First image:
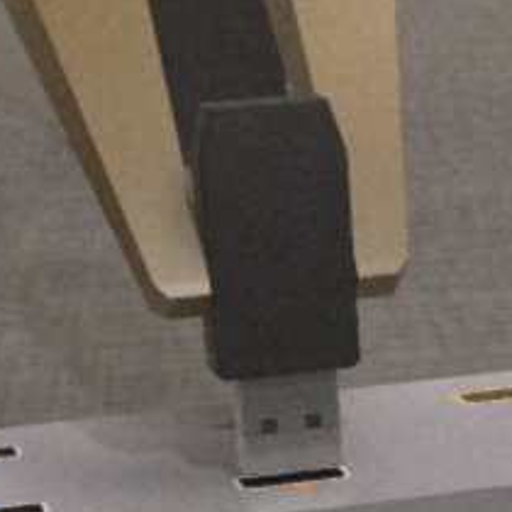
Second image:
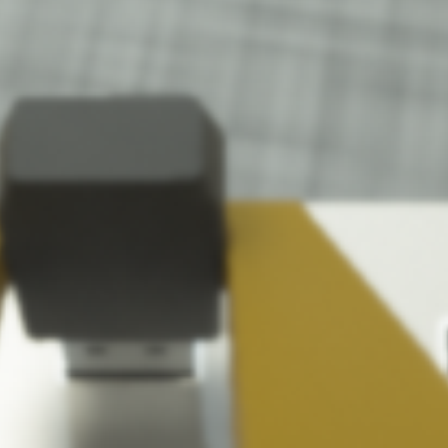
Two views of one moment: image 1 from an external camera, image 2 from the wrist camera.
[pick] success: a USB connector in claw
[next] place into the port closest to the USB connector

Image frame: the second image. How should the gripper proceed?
It's lined up and straight, so guide it straight in.
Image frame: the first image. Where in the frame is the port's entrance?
(292, 478)
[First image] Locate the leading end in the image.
(291, 465)
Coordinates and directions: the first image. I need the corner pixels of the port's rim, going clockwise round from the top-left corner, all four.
(236, 479), (338, 466), (347, 476), (244, 489)
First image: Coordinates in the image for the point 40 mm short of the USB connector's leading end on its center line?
(266, 128)
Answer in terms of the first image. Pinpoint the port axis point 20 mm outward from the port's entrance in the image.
(279, 313)
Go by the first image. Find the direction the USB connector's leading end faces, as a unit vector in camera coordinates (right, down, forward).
[0.04, 0.95, 0.32]
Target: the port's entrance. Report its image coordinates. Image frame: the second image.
(129, 352)
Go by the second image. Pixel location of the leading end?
(129, 347)
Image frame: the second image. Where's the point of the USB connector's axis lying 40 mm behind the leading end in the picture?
(108, 155)
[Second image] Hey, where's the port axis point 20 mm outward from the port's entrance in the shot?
(120, 269)
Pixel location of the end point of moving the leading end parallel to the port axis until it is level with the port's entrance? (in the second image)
(129, 352)
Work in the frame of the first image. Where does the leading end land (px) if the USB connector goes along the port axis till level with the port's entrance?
(291, 477)
